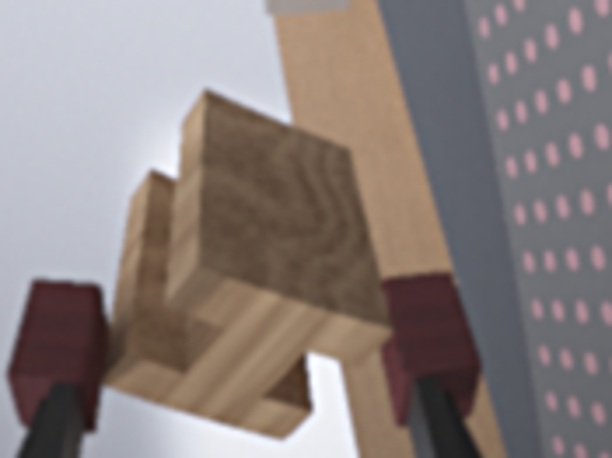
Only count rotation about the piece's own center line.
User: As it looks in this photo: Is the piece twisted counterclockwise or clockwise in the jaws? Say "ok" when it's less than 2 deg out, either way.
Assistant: clockwise

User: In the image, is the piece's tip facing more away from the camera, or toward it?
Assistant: away

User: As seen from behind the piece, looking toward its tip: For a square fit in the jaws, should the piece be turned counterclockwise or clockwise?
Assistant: counterclockwise
